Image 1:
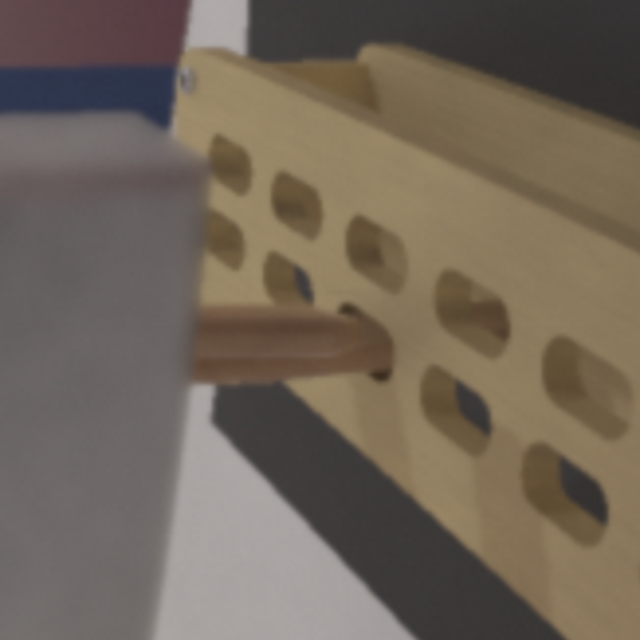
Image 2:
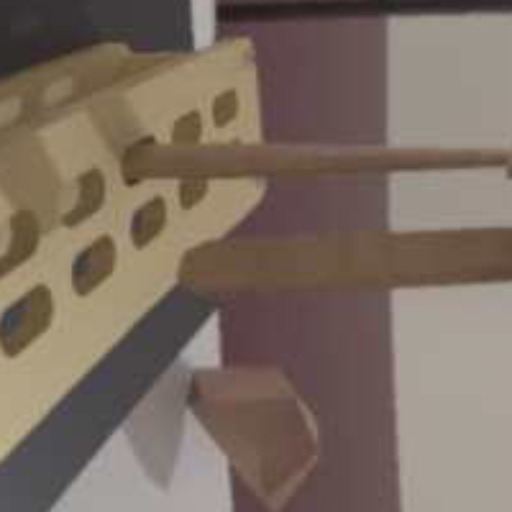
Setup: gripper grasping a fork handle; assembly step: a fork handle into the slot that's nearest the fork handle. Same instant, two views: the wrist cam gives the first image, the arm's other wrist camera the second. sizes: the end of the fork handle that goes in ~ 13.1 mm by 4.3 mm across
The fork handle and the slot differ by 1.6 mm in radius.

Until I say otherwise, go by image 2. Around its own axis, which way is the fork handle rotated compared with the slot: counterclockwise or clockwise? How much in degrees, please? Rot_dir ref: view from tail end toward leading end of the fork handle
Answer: counterclockwise, 11.8°
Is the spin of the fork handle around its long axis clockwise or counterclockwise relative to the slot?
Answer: counterclockwise
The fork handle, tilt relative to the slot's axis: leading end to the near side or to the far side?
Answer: near side
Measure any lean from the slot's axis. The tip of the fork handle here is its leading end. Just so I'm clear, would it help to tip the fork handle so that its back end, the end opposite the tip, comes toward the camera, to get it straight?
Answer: Yes
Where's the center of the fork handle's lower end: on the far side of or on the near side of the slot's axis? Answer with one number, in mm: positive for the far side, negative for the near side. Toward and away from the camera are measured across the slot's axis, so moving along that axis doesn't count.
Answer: -0.6
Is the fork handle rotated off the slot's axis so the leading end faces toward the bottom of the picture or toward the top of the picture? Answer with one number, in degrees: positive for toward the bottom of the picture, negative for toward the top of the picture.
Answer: +3.2
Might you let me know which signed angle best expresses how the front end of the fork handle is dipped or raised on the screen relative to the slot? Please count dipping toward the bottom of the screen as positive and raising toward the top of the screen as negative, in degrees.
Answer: +3.2°
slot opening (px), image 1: (470, 313)
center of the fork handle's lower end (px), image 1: (349, 329)
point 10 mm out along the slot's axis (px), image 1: (400, 320)
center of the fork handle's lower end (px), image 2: (182, 267)
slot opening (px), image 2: (94, 265)
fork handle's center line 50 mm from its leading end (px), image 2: (488, 254)
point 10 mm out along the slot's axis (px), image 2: (145, 267)
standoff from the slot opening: 17.0 mm
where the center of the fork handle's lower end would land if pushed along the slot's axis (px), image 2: (92, 263)
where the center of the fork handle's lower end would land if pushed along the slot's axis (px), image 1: (472, 317)
